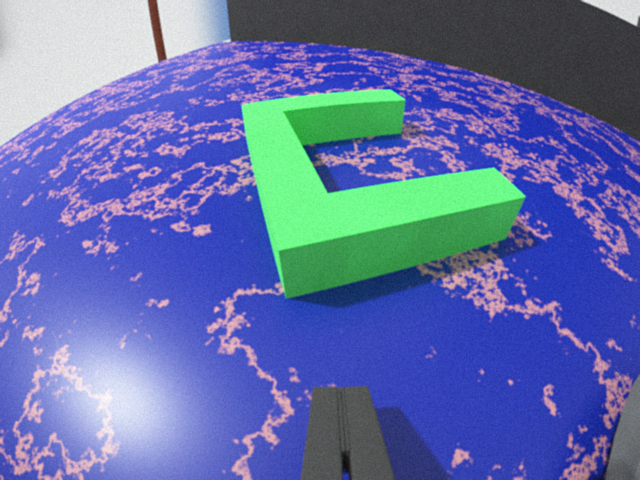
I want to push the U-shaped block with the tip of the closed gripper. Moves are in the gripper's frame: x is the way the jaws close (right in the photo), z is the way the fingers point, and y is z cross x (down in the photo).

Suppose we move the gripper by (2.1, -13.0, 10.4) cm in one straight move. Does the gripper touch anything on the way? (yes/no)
yes
